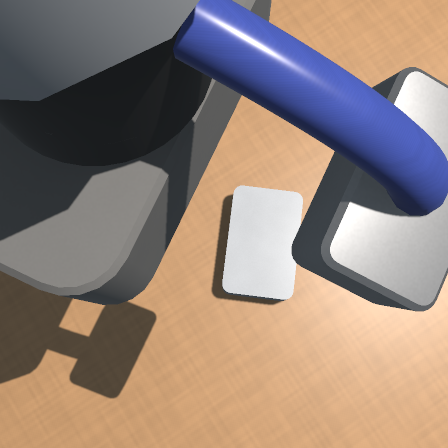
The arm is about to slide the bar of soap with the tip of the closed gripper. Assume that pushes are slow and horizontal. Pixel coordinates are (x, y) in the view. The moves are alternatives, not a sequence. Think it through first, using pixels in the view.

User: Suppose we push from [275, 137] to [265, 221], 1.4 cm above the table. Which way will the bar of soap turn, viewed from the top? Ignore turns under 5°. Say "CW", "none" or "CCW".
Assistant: Center of mass: [262, 243]
The line of the push goes through the center of mass.
That leaves almost no lever to turn it.
Answer: none

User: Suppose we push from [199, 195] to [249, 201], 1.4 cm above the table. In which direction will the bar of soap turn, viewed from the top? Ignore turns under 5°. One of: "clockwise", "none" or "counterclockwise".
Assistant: Center of mass: [262, 243]
Looking along the push, its line passes 3.0 cm left of the center of mass.
Pushing on the left turns it clockwise.
Answer: clockwise

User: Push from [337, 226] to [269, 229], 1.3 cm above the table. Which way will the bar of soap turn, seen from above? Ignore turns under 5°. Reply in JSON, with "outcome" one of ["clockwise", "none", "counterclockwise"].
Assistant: Center of mass: [262, 243]
Looking along the push, its line passes 1.0 cm right of the center of mass.
Pushing on the right turns it counterclockwise.
Answer: {"outcome": "counterclockwise"}
